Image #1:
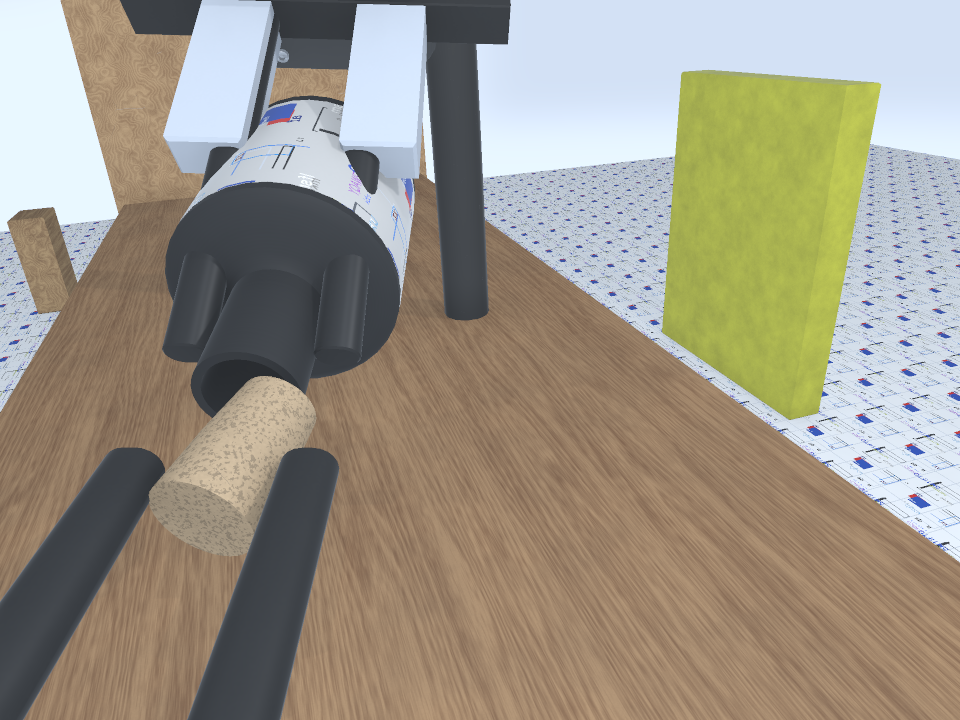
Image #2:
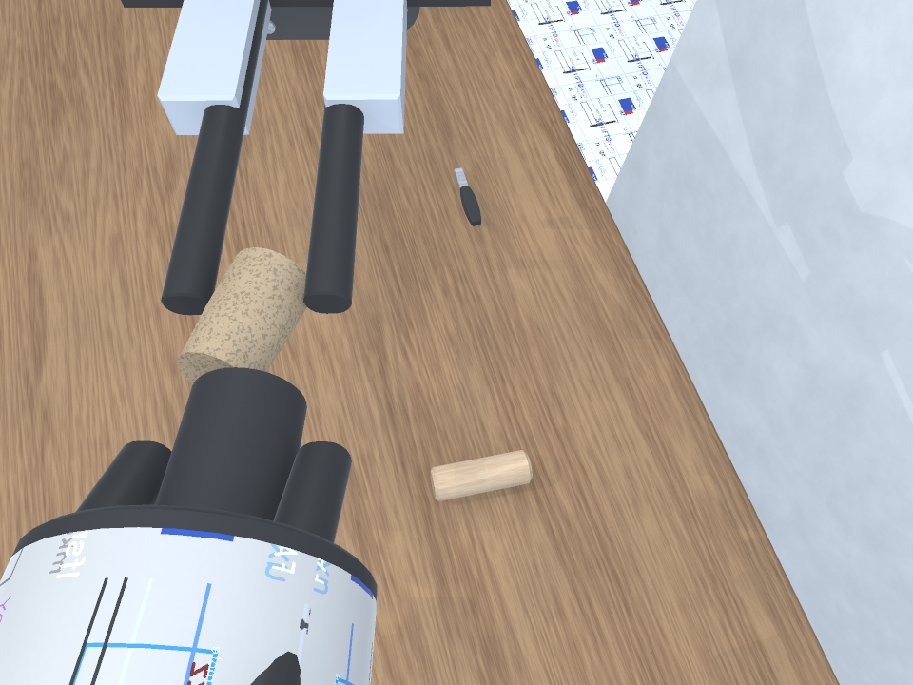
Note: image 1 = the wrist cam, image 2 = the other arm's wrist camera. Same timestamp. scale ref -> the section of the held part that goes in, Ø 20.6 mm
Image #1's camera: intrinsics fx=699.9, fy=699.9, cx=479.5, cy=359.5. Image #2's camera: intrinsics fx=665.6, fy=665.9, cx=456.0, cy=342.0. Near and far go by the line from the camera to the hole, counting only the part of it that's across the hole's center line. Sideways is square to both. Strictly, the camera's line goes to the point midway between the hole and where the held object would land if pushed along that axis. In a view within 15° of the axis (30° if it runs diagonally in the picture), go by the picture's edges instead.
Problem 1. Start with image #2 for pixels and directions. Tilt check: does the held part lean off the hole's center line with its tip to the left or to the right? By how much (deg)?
13° left
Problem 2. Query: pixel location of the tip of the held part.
(214, 377)
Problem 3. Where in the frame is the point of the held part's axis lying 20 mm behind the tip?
(252, 314)
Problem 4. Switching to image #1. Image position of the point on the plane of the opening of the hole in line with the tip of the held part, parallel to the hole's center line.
(284, 389)
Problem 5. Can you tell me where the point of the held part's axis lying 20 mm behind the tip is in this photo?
(234, 471)
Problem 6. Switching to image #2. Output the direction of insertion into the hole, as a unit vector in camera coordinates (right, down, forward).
[0.00, 0.77, -0.63]
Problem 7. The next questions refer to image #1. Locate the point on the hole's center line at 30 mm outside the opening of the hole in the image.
(209, 496)
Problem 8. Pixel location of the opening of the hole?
(247, 394)
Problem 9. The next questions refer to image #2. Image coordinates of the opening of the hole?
(249, 401)
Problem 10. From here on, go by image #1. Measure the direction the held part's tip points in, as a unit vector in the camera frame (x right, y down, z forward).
[0.24, -0.62, 0.75]
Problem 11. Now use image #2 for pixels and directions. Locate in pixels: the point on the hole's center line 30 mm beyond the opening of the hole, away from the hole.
(273, 303)
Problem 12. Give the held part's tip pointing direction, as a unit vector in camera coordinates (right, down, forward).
[-0.25, 0.75, -0.61]
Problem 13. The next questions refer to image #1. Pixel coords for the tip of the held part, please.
(279, 406)
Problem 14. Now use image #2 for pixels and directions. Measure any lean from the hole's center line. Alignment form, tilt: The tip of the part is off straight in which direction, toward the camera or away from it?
The tip is off straight by 6° away from the camera.
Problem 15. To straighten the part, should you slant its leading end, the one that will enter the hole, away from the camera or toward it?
toward
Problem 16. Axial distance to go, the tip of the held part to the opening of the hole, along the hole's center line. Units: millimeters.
6 mm
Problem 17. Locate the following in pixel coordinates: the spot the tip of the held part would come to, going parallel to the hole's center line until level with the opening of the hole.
(209, 397)
